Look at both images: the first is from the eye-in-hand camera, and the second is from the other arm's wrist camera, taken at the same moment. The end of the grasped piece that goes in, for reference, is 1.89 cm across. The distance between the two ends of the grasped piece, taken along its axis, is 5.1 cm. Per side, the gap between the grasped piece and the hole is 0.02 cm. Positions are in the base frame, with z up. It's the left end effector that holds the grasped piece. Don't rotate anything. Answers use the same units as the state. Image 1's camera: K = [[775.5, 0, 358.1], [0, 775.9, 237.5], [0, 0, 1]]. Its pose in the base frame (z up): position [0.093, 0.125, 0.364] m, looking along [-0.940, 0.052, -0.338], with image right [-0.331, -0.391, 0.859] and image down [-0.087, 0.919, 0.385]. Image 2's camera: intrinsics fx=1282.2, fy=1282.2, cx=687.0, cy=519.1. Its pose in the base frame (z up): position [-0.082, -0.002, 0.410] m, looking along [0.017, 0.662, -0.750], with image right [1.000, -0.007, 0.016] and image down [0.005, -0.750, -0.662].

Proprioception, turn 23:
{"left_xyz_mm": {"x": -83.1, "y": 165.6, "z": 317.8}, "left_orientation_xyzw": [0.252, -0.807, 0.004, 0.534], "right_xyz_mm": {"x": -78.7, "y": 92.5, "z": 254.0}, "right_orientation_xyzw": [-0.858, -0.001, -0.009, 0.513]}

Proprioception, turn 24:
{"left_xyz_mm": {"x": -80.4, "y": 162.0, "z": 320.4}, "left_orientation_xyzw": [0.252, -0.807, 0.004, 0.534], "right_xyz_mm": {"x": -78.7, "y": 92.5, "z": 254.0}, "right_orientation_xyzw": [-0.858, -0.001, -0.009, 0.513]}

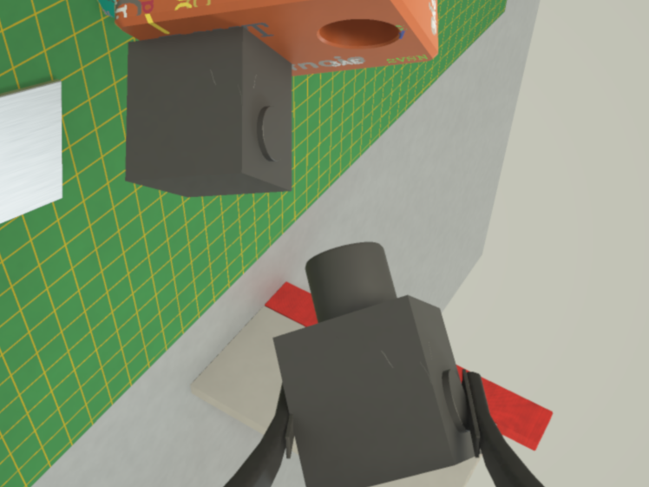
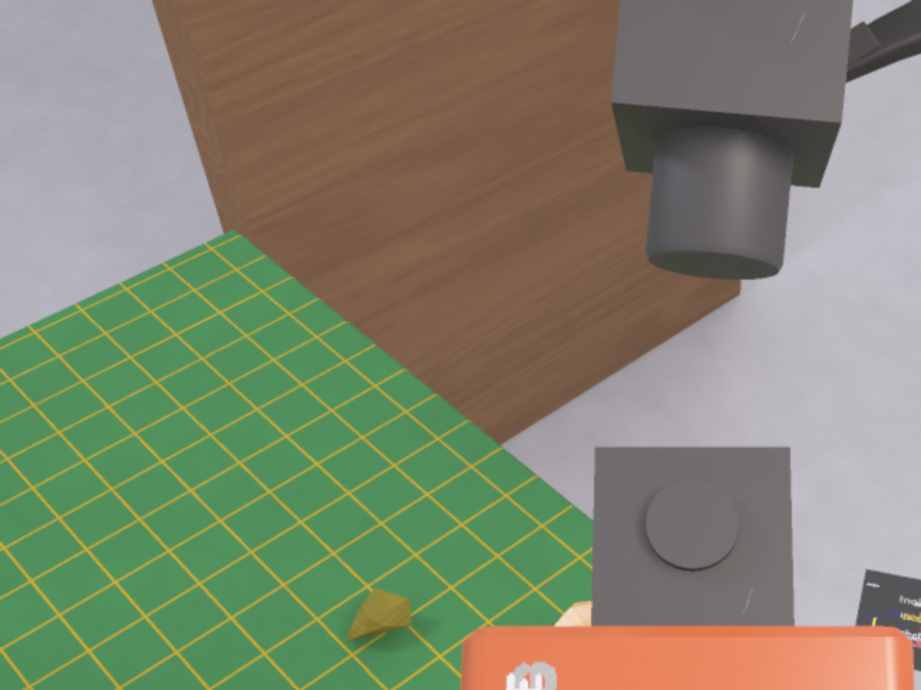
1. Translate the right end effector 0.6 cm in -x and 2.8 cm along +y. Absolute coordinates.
{"x": -84.7, "y": 120.5, "z": 254.0}

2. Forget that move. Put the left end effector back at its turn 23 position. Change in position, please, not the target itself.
{"x": -2.7, "y": 3.6, "z": -2.6}
